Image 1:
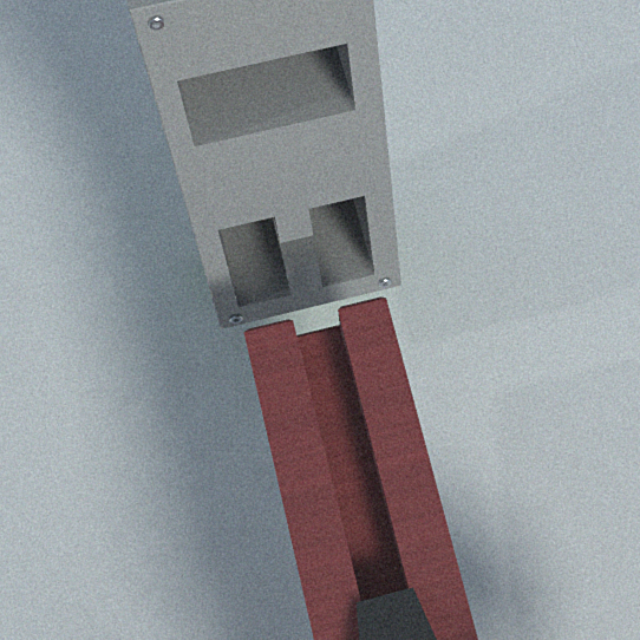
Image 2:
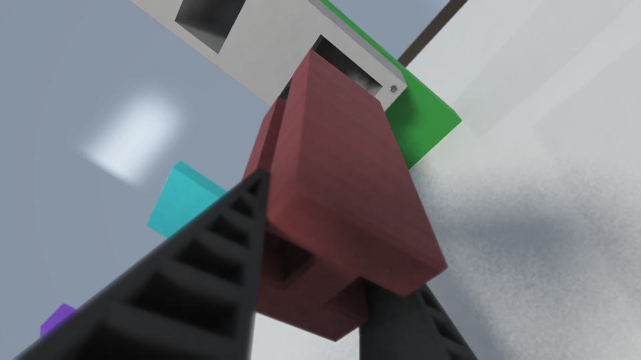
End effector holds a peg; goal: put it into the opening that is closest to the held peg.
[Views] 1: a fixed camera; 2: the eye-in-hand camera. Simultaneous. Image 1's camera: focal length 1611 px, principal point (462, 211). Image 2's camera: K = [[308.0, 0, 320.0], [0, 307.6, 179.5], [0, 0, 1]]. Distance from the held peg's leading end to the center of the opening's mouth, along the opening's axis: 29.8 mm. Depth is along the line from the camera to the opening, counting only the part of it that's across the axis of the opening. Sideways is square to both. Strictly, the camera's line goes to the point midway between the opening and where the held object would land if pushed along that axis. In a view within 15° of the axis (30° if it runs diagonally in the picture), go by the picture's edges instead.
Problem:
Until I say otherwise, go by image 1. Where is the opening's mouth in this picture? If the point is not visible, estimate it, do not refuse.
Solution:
(299, 253)

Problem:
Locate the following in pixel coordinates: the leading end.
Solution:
(318, 336)

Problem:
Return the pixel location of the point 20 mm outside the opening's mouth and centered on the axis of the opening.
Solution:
(313, 307)

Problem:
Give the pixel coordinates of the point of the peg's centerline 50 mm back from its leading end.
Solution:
(358, 498)

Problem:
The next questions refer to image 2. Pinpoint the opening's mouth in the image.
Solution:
(328, 92)

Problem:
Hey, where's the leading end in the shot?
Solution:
(320, 108)

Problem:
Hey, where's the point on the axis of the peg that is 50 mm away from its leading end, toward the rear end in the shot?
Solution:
(320, 163)

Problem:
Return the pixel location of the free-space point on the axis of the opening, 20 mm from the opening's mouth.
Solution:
(323, 102)

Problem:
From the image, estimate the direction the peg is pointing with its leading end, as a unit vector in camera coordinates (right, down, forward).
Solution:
[0.00, -0.59, 0.81]

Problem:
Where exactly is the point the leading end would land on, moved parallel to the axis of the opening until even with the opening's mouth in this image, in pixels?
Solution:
(327, 93)

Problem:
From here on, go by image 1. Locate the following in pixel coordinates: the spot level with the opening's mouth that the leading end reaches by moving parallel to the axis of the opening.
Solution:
(297, 254)

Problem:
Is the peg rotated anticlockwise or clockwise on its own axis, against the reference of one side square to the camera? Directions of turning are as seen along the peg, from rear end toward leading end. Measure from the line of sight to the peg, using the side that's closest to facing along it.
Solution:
clockwise

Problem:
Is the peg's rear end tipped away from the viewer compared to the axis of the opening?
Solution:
yes

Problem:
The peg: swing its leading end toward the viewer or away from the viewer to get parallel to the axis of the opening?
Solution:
away

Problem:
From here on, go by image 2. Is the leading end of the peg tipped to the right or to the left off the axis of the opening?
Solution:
left

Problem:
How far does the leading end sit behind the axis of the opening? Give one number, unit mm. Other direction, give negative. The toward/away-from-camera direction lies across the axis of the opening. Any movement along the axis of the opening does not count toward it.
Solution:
0.7
